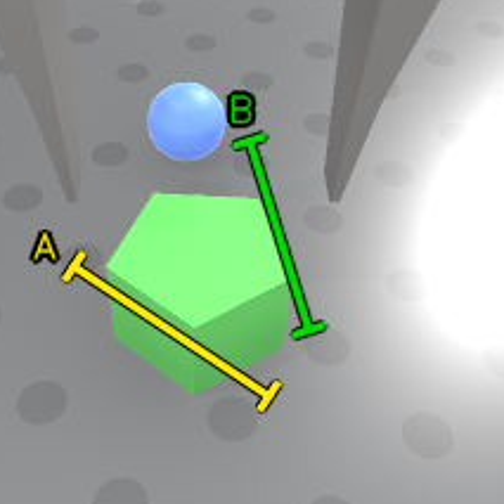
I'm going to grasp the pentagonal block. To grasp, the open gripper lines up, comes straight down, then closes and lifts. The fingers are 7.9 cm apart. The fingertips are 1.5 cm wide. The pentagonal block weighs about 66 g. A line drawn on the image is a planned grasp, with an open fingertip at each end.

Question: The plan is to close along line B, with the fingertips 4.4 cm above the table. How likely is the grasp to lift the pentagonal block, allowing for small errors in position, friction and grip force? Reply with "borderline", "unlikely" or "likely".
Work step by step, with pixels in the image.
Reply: Open fingertips: (249, 141) and (308, 330)
Way in: clear.
Between the pads: nothing. They close 0.8 cm short of it.
Answer: unlikely
